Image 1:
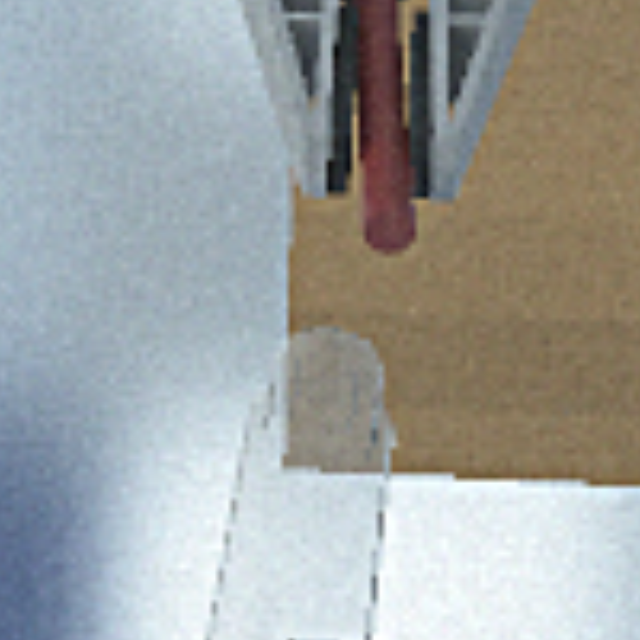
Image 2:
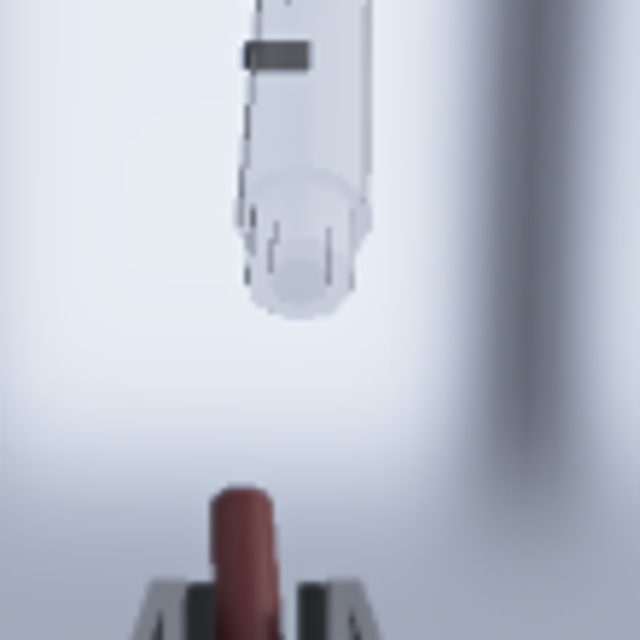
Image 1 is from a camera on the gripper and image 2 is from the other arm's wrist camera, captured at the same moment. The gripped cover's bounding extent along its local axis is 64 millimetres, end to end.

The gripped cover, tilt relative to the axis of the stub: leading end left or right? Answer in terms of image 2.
Left

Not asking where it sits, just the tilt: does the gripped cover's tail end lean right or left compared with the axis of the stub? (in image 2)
Right

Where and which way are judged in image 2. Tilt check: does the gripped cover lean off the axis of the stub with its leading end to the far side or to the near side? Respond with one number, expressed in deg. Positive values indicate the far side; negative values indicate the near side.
-1

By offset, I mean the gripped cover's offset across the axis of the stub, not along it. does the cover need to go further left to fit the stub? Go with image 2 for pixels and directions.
yes

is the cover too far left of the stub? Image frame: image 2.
no
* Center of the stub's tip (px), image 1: (389, 232)
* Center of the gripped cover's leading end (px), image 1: (328, 369)
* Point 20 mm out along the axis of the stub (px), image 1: (397, 356)
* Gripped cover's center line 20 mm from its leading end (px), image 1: (306, 521)
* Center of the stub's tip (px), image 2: (241, 506)
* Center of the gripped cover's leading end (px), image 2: (299, 282)
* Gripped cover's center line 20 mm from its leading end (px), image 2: (306, 148)
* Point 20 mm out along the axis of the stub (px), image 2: (230, 337)
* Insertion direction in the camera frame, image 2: [0.04, 0.69, -0.72]
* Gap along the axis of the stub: 24.6 mm
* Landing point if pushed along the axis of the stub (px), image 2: (320, 486)
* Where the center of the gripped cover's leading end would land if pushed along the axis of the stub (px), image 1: (325, 213)

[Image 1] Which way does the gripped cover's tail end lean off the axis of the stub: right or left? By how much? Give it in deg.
6° left
